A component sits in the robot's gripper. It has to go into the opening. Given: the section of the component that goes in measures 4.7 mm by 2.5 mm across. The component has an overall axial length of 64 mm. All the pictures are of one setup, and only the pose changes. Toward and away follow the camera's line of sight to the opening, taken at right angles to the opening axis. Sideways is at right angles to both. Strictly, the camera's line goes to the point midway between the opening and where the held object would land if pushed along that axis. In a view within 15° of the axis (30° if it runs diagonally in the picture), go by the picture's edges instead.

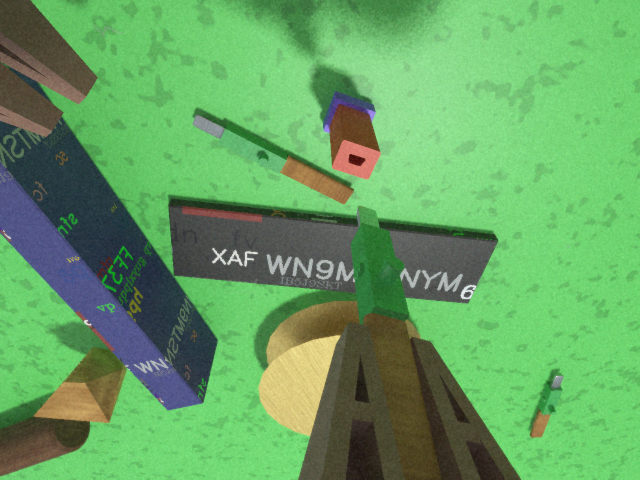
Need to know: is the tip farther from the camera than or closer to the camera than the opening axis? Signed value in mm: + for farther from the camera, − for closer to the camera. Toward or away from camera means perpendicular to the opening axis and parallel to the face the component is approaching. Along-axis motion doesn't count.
0.0

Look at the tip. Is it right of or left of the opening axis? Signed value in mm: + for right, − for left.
0.0

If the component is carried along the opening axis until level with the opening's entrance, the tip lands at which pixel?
(356, 160)

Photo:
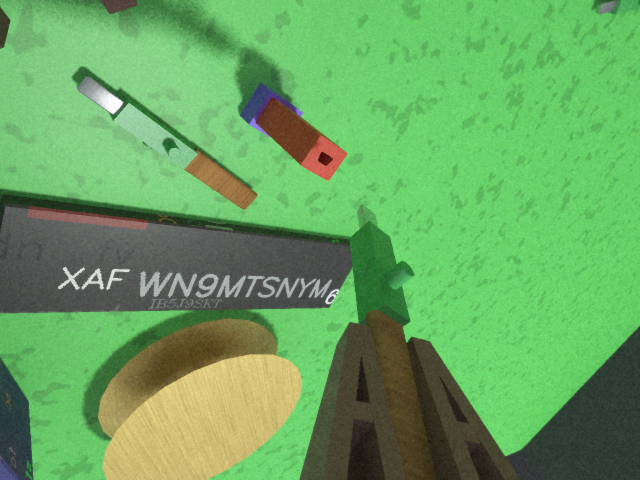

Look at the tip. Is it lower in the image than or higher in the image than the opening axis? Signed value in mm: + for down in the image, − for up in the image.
3.1

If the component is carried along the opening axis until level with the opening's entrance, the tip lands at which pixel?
(318, 168)

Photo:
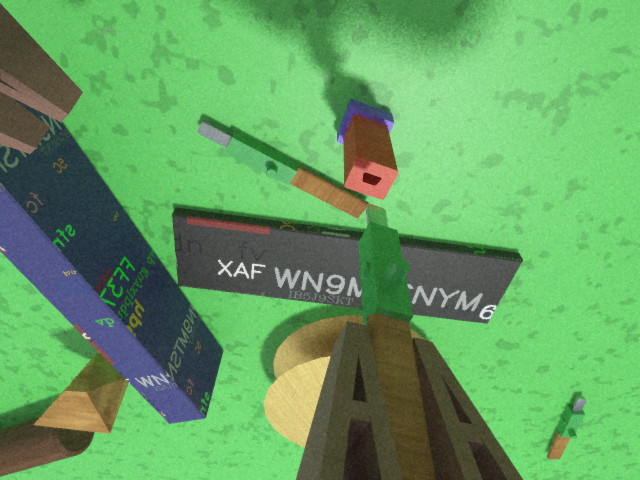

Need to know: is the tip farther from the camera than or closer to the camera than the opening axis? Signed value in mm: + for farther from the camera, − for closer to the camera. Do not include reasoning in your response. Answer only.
0.0

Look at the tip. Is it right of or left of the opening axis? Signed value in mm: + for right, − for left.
0.0

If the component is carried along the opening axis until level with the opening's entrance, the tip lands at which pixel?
(370, 179)

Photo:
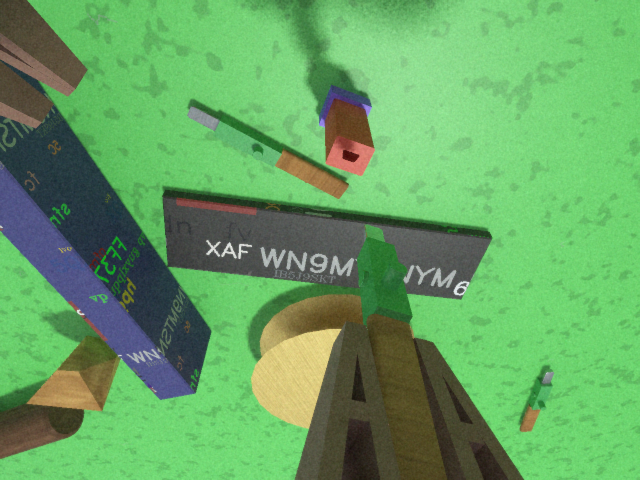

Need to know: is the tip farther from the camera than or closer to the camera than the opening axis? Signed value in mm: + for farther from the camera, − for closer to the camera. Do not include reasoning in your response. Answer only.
6.5

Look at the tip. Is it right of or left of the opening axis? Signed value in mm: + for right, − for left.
2.8

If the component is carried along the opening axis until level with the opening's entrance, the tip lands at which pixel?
(362, 174)

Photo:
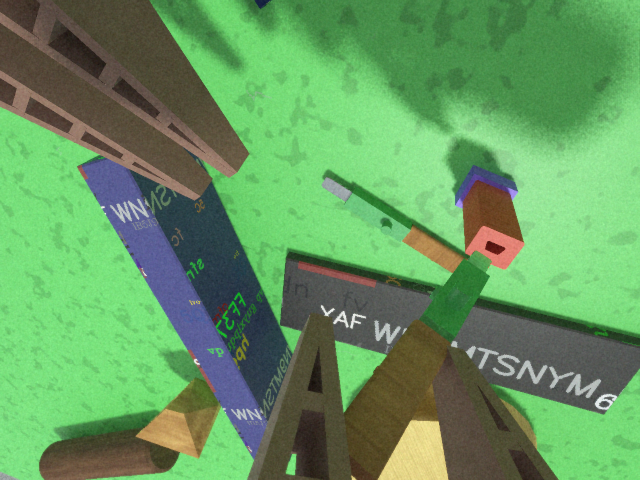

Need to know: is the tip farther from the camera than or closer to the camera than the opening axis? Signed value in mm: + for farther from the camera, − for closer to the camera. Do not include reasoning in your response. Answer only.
-4.8

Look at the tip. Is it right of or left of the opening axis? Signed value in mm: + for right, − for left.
-3.2

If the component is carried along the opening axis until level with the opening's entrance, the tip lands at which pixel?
(478, 234)

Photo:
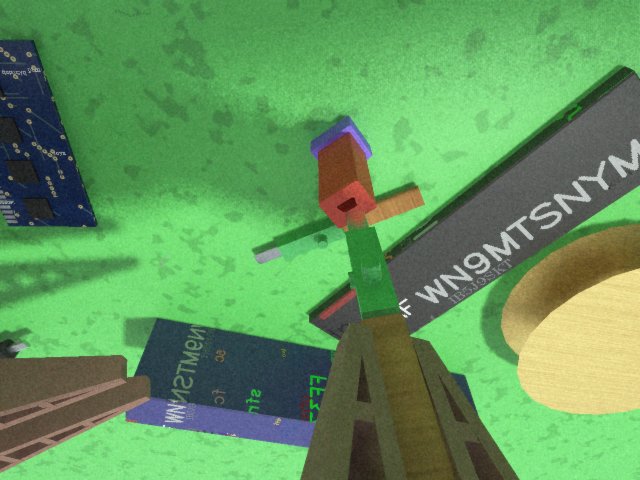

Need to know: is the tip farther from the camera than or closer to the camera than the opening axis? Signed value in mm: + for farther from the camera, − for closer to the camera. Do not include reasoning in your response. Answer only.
-0.4

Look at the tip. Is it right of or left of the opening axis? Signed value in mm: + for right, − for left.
1.4

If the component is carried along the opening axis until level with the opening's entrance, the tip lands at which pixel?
(353, 203)

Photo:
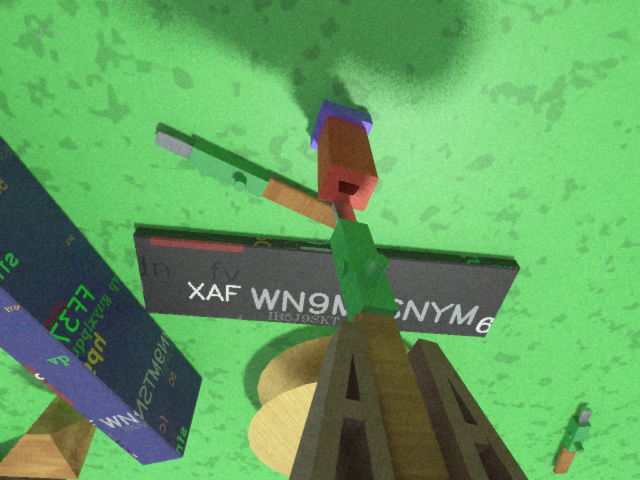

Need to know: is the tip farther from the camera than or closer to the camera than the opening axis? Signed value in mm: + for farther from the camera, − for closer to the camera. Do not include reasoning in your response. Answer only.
3.8

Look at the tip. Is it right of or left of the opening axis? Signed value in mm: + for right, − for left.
-2.2

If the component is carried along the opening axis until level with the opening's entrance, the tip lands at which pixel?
(340, 203)

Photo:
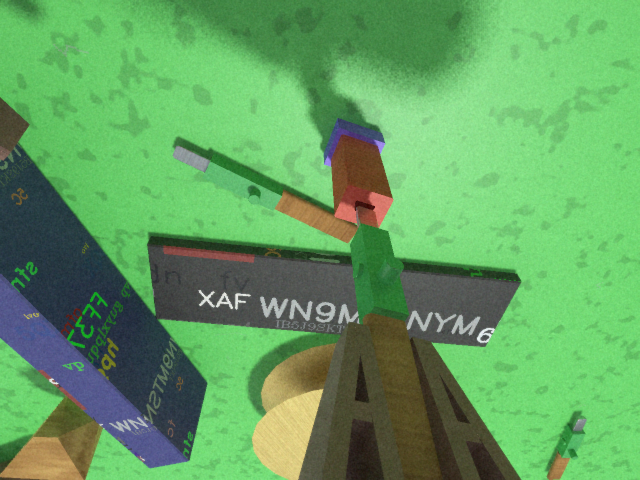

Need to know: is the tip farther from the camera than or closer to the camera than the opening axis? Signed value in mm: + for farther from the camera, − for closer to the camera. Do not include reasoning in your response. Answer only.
0.2

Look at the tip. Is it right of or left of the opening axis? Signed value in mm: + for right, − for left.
-0.1

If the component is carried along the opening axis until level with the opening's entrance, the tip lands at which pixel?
(363, 208)
